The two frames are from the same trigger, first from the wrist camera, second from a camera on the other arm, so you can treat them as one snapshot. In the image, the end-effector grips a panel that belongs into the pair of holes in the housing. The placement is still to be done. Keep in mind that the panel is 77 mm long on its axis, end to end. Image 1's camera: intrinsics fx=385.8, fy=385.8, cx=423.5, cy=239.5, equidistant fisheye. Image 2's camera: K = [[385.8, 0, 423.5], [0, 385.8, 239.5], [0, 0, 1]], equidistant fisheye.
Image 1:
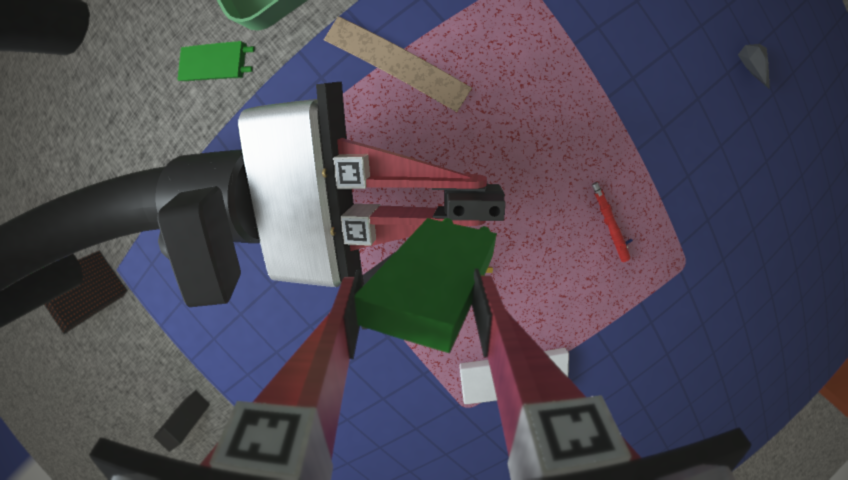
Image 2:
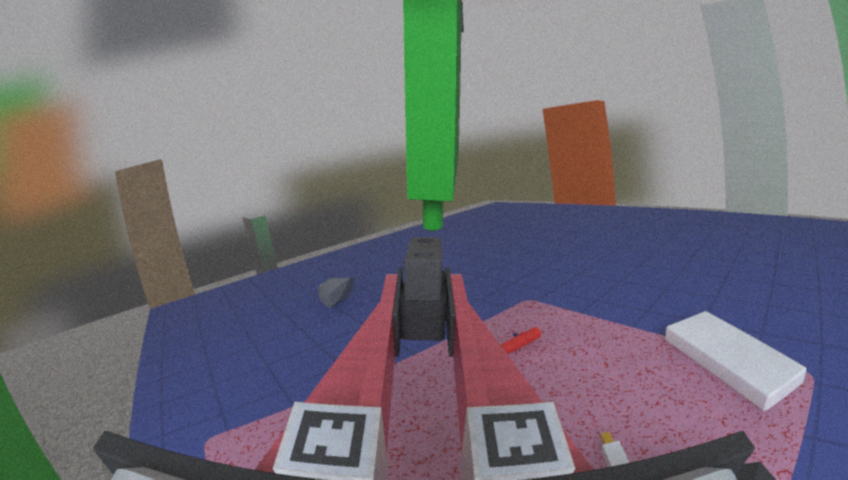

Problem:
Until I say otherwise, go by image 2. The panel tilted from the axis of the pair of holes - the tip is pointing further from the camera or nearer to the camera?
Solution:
Further
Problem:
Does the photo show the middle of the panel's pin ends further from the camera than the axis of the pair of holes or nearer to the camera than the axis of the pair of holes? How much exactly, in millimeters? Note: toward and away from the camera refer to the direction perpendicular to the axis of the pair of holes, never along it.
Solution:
Nearer, 6 mm
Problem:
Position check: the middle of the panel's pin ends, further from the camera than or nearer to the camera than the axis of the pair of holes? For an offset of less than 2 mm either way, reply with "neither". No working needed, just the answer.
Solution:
Nearer
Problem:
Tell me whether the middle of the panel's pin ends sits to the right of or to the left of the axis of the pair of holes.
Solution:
Right
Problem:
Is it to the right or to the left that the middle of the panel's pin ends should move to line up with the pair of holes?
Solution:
Left
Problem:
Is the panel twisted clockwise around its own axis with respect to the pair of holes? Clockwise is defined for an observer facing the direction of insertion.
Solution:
Yes
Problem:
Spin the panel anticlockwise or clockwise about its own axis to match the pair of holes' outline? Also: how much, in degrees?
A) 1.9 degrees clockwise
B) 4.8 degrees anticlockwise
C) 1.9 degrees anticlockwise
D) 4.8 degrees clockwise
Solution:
B
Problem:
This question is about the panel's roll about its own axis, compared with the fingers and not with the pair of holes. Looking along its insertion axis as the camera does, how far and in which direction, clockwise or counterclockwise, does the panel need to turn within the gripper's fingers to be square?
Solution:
It needs to turn 4.7° counterclockwise in the fingers.
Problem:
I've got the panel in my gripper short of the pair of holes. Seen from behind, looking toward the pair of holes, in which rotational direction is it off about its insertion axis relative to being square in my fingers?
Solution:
Clockwise
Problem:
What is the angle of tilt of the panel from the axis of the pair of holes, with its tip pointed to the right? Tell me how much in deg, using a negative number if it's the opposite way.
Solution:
0.4
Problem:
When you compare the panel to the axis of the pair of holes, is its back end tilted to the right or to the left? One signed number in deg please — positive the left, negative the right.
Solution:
0.4
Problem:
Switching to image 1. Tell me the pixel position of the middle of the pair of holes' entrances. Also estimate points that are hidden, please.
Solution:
(476, 211)
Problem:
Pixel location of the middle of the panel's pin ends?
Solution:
(466, 227)
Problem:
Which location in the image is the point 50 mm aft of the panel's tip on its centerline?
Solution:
(430, 280)
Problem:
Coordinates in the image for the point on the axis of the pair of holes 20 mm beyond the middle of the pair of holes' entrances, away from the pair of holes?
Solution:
(481, 227)
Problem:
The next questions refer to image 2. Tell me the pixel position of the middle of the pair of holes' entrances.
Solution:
(424, 247)
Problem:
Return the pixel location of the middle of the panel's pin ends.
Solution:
(435, 212)
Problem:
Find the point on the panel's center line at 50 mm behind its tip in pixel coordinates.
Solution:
(436, 31)
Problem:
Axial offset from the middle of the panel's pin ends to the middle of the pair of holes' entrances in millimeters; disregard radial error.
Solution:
12 mm
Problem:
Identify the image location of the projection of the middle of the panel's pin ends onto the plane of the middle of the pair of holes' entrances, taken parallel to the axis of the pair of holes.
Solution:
(435, 252)
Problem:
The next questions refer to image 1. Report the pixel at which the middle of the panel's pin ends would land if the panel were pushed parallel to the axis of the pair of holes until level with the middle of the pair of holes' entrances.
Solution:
(464, 217)
